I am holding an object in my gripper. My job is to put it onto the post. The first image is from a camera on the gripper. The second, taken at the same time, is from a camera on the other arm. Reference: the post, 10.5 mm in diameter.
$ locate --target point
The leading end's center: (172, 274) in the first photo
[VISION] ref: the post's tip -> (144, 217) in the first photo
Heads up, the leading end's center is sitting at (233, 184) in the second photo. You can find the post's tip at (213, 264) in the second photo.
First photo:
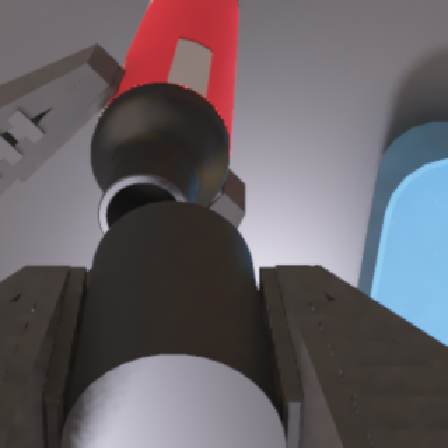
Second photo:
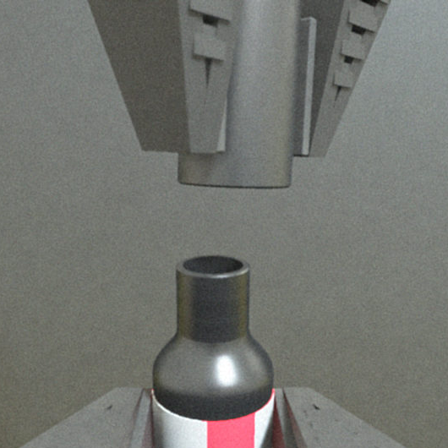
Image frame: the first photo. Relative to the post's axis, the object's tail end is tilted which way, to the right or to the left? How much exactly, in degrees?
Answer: 5 degrees right
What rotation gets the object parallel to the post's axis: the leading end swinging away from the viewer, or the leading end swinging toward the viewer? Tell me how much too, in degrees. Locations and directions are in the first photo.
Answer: 3 degrees toward
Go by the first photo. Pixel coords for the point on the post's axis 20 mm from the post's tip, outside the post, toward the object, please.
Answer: (117, 328)
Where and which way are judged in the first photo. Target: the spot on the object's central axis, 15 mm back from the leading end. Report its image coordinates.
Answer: (173, 368)
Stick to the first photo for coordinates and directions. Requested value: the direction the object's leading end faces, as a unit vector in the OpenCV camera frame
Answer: [0.00, -0.26, 0.97]
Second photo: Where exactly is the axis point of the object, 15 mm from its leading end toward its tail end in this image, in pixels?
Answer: (238, 73)
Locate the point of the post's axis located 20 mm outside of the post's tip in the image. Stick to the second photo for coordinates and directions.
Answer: (213, 118)
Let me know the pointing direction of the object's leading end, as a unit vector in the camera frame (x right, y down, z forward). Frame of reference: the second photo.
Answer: [-0.03, 0.99, 0.16]
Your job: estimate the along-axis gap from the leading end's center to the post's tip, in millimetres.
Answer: 11
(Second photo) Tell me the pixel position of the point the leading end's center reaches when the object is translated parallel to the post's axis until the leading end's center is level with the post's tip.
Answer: (233, 259)
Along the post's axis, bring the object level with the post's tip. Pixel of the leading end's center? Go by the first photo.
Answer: (181, 220)
